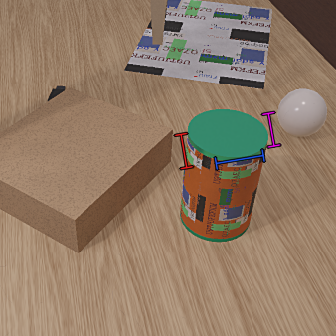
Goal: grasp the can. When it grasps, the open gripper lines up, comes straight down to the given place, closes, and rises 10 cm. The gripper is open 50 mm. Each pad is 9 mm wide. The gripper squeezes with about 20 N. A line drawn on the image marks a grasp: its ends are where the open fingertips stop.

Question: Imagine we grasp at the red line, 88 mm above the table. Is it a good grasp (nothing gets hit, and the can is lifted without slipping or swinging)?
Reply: No.
